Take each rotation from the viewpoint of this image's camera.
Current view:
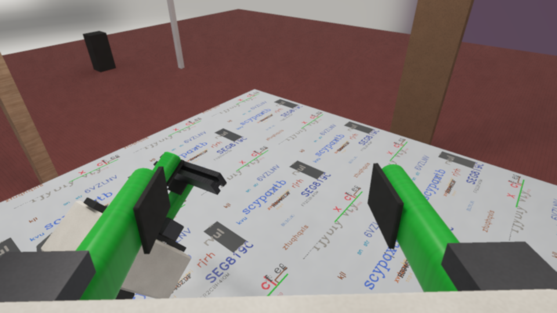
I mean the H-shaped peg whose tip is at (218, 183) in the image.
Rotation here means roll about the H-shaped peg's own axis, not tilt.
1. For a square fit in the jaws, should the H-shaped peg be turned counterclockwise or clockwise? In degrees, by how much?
counterclockwise, 10°
